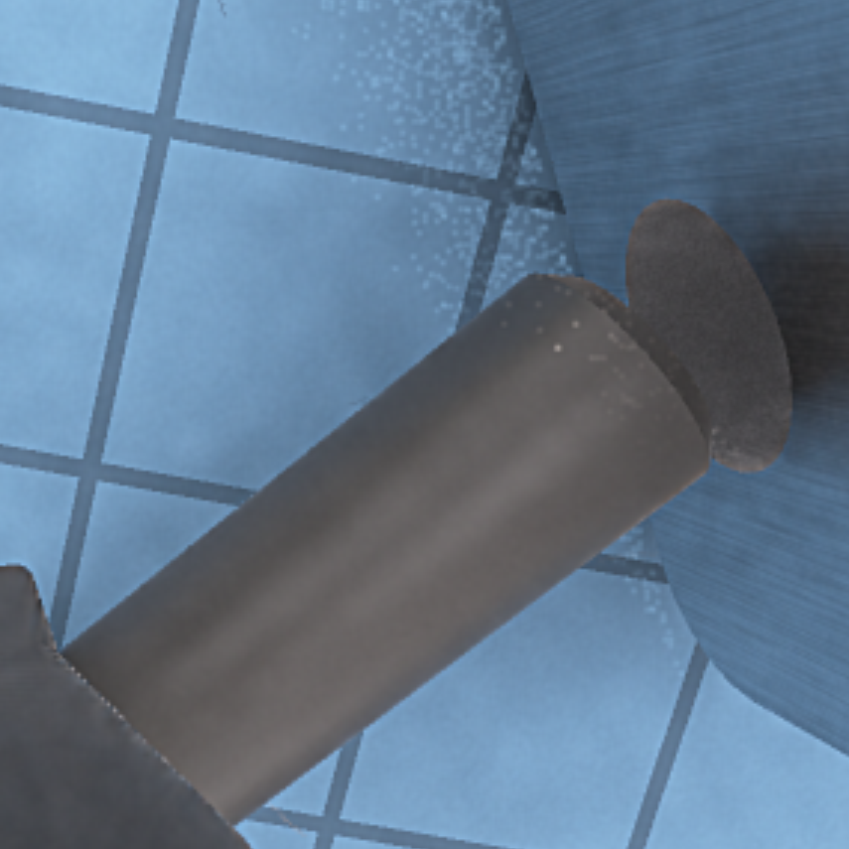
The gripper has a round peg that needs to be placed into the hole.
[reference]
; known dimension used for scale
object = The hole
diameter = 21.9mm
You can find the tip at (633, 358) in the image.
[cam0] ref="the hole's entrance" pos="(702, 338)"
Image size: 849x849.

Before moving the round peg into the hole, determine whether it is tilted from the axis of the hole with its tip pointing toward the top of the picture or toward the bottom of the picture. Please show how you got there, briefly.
Tip at (633, 358)
30 mm back along its center line: (319, 602)
If it were straight, that would be at (263, 501)
The difference has a component of 116.2 px toward the bottom of the picture
At about 12.45 px/mm, that's 116.2 / 12.45 = 9.3 mm
Its tail end leans asin(9.3 / 30) = 18° that way, so its tip points toward the top of the picture
=> up
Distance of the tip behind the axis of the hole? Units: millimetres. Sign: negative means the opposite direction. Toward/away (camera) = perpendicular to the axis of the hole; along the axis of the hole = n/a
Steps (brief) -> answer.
Tip at (633, 358), hole at (702, 338)
Gap along the axis ≈ 4.6 mm
Pushed straight in, it lands at (692, 335)
Its miss has a component of 8.5 px away from the viewer
Scale that way ≈ 6.18 px/mm
Offset = 8.5 / 6.18 = 1.4 mm
=> +1.4
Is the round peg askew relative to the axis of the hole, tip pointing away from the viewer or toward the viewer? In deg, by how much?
toward, 6°
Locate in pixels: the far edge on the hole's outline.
(644, 360)
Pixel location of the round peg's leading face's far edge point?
(601, 367)
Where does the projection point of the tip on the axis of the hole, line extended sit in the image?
(642, 361)
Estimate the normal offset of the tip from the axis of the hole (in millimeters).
1.4 mm
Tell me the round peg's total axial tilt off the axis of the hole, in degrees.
19°
